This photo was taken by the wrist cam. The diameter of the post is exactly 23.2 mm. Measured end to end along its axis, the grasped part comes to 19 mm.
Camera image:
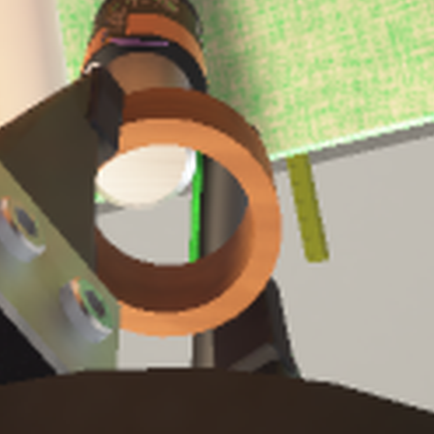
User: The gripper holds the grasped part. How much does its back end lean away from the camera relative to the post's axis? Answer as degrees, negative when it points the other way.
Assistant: -1.9
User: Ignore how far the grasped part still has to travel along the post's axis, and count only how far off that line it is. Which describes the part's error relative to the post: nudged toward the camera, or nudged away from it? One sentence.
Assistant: It's nudged toward the camera.
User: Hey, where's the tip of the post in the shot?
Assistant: (137, 158)
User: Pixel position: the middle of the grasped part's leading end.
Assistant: (167, 189)
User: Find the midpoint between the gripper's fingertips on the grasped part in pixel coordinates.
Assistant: (168, 197)
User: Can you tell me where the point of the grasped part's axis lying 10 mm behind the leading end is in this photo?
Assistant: (166, 210)
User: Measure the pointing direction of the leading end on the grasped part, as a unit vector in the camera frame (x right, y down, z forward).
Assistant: [0.02, -0.29, 0.96]
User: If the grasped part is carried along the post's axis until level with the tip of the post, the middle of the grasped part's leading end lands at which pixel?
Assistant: (167, 137)
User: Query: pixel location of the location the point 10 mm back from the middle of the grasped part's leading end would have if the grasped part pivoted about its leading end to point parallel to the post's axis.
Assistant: (167, 212)
